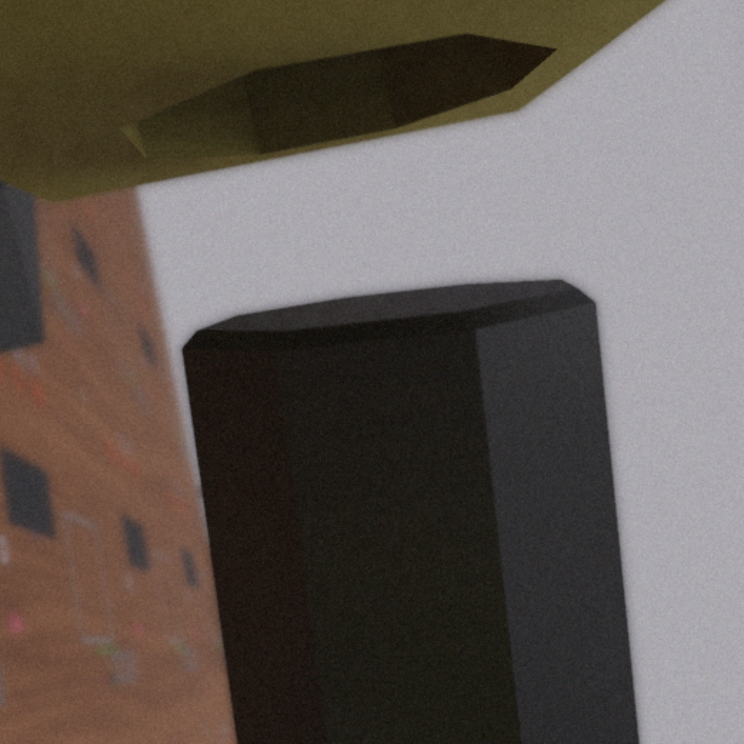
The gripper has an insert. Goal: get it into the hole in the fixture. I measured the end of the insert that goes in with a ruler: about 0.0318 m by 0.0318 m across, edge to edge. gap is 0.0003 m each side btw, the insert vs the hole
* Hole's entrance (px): (342, 106)
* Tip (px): (393, 302)
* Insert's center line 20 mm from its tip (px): (420, 535)
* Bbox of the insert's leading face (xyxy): [203, 279, 575, 330]
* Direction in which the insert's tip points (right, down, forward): [-0.11, -0.99, -0.09]
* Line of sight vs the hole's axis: 79°
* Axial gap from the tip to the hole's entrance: 16 mm
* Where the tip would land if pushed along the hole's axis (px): (348, 110)
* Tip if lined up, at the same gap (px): (388, 304)
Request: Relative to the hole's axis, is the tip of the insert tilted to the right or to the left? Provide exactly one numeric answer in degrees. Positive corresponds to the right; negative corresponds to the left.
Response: 6
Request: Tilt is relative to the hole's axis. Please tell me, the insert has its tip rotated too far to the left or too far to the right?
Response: Too far to the right.
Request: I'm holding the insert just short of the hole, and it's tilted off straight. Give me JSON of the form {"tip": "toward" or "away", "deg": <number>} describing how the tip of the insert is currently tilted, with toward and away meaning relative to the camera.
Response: {"tip": "toward", "deg": 2}
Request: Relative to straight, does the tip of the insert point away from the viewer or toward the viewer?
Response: toward
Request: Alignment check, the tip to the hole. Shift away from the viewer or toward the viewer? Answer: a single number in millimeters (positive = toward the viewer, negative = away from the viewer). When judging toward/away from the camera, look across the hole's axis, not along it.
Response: 2
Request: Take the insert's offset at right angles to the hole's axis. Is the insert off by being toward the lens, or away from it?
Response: Away from the lens, 2 mm.
